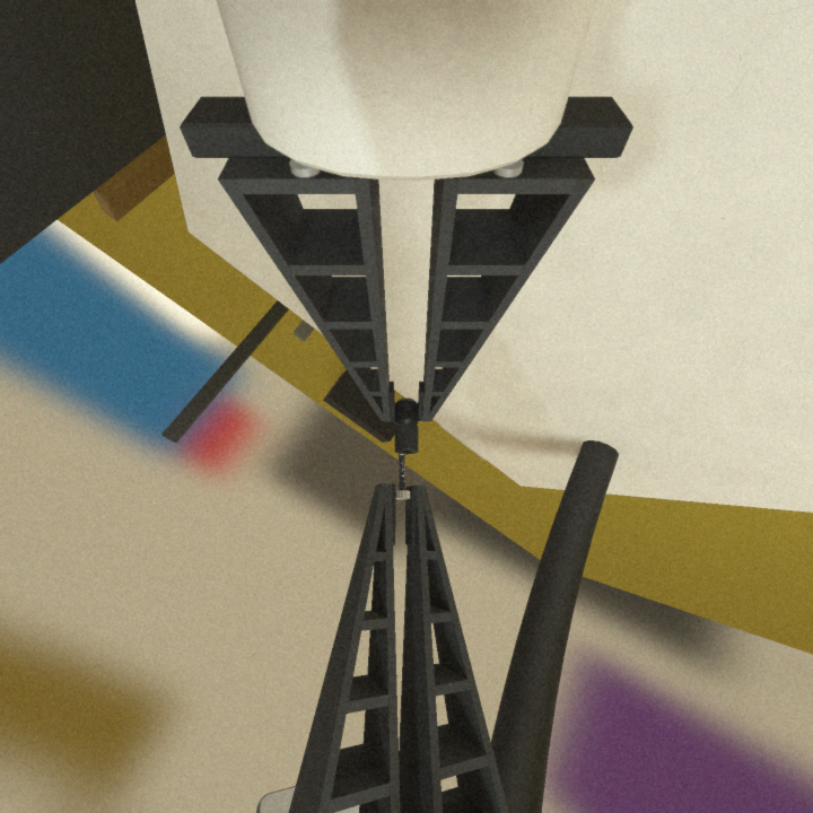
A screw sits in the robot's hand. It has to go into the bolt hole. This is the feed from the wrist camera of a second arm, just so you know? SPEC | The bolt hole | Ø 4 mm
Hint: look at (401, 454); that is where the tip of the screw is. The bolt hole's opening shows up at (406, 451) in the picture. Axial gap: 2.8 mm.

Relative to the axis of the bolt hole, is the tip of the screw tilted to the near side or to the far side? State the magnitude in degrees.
Can't tell exactly from this view: probably between 21.0° to the near side and 10.0° to the far side. A closer look or another angle would help.
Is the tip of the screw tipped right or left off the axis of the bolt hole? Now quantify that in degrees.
0.0°
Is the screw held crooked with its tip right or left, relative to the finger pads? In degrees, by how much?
0.0°
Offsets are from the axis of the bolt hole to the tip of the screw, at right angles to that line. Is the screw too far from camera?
No
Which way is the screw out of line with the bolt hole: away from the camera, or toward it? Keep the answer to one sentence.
It is out of line toward the camera.
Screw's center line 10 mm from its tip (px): (401, 478)
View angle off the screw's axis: 78.0°
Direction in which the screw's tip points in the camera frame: [0.00, -0.94, 0.33]
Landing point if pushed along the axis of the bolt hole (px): (401, 447)
